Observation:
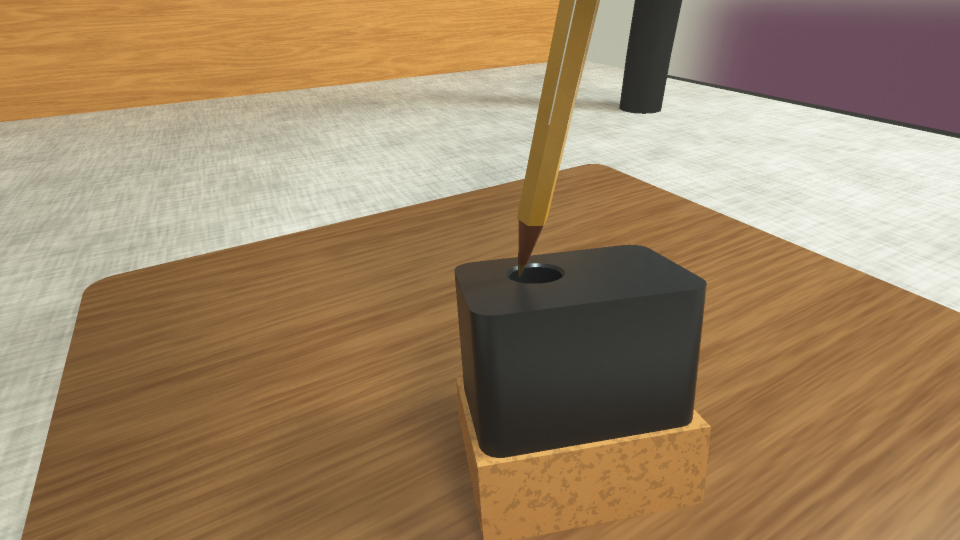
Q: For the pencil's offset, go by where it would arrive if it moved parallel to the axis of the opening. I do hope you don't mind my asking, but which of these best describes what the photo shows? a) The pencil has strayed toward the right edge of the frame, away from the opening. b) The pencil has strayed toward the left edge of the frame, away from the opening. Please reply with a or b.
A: b

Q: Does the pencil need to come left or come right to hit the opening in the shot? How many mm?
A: Right, 4.4 mm

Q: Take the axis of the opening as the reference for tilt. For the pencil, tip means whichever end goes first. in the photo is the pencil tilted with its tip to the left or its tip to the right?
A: left

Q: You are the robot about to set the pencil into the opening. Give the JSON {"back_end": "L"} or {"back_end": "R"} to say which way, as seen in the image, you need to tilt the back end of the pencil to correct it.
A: {"back_end": "L"}

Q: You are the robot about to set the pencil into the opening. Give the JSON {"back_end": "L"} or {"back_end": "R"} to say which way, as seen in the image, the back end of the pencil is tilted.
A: {"back_end": "R"}

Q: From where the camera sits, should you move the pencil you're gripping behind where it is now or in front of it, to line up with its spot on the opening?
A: Behind

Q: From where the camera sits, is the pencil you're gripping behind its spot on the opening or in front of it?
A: In front

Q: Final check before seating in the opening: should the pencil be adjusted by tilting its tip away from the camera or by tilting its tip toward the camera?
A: It should be adjusted by tilting its tip 18° toward the camera.

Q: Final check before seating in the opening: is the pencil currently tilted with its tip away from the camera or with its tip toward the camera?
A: It is tilted with its tip 18° away from the camera.

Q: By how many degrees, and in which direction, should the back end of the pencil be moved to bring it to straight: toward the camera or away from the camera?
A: 18°, away from the camera
